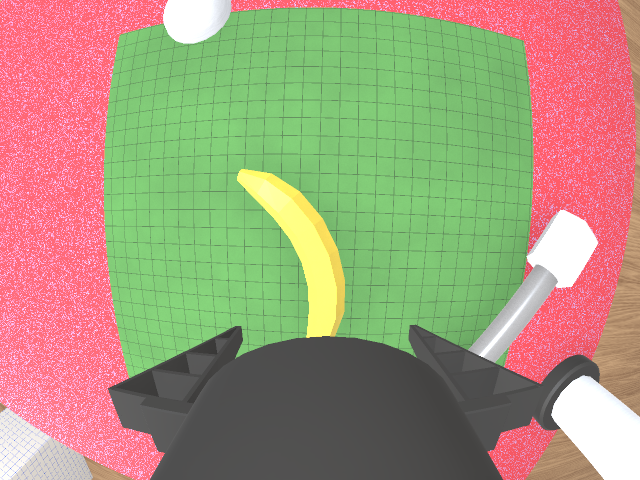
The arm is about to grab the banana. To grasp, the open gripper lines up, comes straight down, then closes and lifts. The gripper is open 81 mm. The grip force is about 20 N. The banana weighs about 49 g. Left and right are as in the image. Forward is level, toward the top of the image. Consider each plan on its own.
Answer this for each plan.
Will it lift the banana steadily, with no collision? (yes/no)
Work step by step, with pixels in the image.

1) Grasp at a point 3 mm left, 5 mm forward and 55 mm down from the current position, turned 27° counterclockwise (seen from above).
Open fingertips: [266, 316] and [377, 260]
Their height above the table: 28 mm
Way in: clear.
Between the pads: nothing. They close 5 mm short of it.
Answer: no

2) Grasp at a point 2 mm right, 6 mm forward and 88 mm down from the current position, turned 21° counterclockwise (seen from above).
Open fingertips: [278, 293] and [380, 255]
Their height above the table: -5 mm
Way in: a finger hits the table at [379, 251].
Answer: no

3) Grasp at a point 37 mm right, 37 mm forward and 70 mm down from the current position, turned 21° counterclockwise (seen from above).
Open fingertips: [323, 257] and [433, 214]
Their height above the table: 12 mm
Way in: a finger hits the banana at [318, 259].
Answer: no
